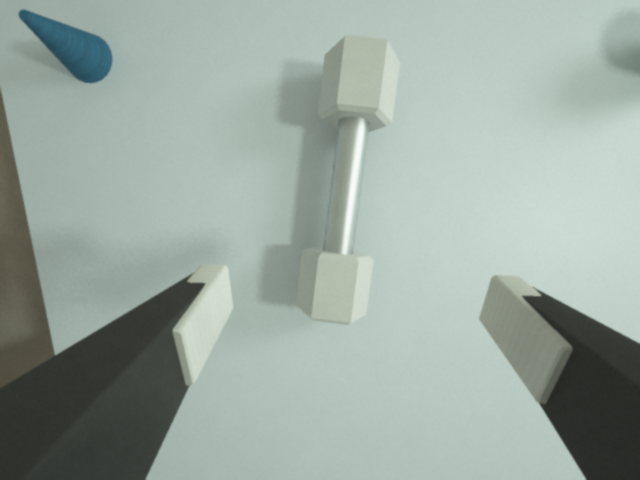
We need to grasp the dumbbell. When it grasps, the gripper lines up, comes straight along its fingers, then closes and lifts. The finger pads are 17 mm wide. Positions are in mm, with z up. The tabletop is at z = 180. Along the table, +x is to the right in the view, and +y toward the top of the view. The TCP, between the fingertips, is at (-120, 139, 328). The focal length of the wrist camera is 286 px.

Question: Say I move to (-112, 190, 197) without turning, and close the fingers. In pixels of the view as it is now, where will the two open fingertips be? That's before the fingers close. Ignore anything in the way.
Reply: (295, 187) and (409, 190)

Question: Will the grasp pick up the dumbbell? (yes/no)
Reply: yes

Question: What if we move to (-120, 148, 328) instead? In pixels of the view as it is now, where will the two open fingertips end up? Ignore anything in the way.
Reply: (230, 265) and (485, 275)

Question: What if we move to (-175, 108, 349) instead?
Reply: (32, 403) and (328, 419)

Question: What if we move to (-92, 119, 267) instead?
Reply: (316, 297) and (476, 304)

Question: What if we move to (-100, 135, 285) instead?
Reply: (298, 276) and (478, 283)
